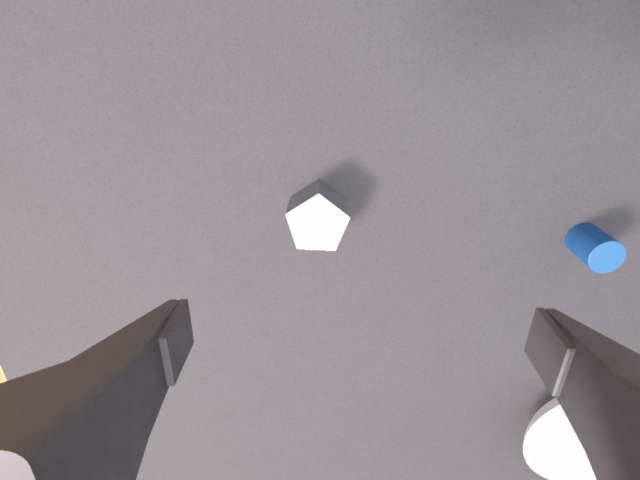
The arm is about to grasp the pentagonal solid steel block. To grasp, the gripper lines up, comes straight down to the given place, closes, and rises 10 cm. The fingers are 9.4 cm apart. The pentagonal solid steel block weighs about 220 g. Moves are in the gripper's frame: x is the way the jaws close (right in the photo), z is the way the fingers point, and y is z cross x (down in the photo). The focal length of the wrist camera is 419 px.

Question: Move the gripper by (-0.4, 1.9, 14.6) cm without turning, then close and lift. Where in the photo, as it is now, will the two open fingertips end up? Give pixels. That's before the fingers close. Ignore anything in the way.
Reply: (258, 202) and (412, 205)

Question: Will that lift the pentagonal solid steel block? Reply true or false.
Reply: true

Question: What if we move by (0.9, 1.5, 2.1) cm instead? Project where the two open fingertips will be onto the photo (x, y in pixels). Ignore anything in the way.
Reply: (240, 318) and (517, 325)

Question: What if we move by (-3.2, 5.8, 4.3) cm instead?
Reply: (163, 368) and (380, 373)

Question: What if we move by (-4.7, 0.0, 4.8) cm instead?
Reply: (108, 241) and (351, 247)

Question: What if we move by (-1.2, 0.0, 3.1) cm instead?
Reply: (183, 265) and (454, 271)
